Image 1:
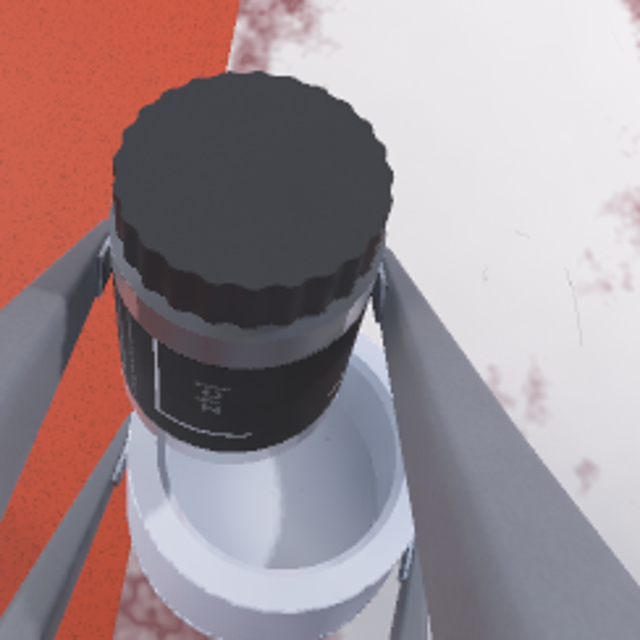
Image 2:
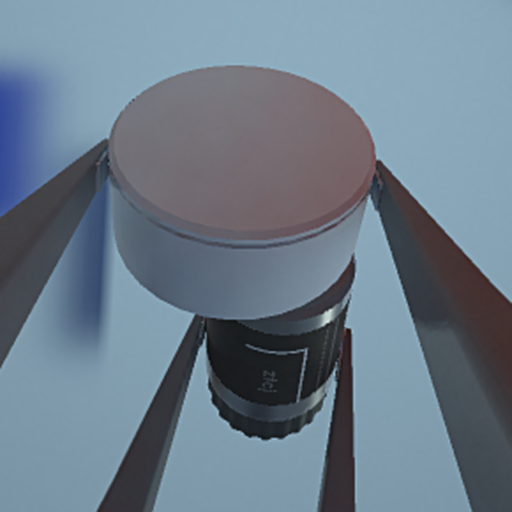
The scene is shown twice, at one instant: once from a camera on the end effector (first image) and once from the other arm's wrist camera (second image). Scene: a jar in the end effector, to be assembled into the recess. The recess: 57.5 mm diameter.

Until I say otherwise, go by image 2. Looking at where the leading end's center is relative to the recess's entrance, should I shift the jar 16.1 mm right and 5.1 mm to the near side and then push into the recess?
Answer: Not yet. That move goes the wrong way. Tilt the jar's tail end 3° to the far side, pivoting on its leading end. Shift the jar 16.1 mm left and 5.1 mm to the near side. Then push it straight in.
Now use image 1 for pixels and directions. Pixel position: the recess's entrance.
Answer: (284, 437)
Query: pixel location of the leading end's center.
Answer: (234, 355)
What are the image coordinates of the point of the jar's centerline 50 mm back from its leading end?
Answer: (249, 229)
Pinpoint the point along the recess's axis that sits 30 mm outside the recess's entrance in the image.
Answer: (301, 377)
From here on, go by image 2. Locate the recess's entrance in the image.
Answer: (239, 209)
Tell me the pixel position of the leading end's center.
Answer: (283, 251)
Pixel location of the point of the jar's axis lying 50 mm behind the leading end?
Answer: (272, 345)
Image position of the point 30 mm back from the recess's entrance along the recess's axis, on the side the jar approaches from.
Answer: (233, 272)
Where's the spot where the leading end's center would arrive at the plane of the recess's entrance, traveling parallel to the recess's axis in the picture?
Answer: (291, 203)
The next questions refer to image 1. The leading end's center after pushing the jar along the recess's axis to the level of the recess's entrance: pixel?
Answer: (226, 402)
